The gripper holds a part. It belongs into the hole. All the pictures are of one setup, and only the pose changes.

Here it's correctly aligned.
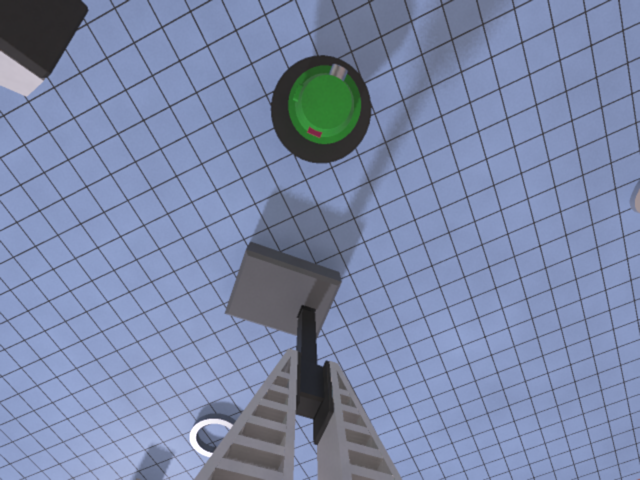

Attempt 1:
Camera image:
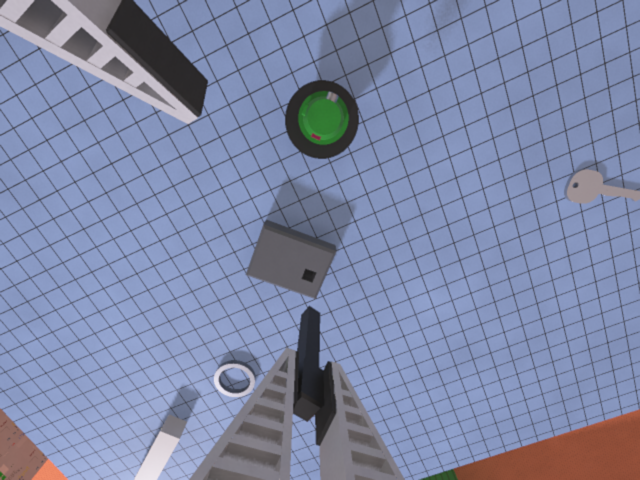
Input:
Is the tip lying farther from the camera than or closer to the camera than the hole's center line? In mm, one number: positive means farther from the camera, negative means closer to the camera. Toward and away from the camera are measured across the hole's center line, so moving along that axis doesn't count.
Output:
-3.3
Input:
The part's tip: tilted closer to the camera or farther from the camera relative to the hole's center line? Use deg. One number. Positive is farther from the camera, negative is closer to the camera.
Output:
-2
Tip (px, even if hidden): (310, 313)
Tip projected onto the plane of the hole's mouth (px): (311, 271)

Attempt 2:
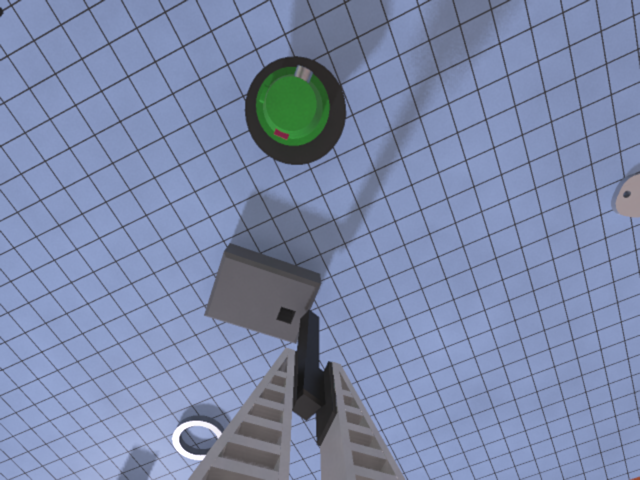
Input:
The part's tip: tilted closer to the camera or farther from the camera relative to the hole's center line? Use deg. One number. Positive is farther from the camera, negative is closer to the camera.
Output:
+1
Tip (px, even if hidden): (310, 317)
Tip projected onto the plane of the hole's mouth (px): (309, 315)

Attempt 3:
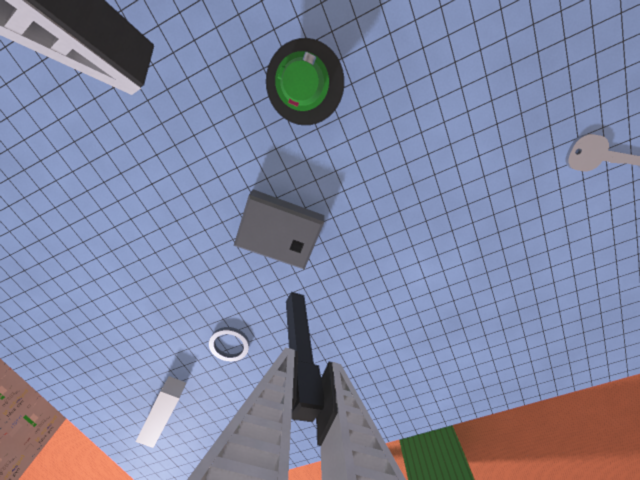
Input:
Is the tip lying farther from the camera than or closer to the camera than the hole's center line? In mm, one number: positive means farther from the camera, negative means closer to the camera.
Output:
-0.8
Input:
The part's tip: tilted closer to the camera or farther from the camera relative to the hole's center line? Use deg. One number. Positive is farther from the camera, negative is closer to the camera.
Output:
-7
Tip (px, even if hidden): (294, 297)
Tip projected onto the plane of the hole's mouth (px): (301, 246)

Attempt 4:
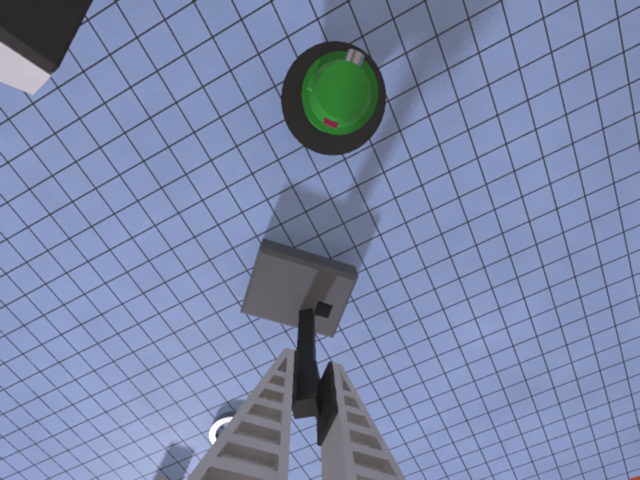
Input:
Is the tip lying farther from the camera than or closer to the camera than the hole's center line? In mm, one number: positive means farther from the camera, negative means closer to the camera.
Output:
+2.4
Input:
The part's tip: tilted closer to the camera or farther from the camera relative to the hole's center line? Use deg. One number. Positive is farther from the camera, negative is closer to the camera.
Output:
0
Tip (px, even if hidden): (307, 314)
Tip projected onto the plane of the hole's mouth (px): (307, 314)

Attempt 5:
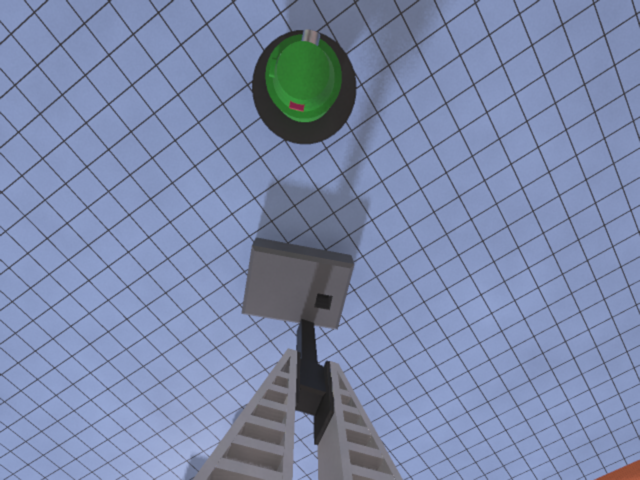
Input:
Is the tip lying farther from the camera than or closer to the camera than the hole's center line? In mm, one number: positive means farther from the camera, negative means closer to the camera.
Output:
+13.8
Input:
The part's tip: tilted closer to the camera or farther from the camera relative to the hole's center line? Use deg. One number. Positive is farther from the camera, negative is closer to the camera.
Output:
+8
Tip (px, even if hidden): (305, 326)
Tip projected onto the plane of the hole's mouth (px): (305, 325)
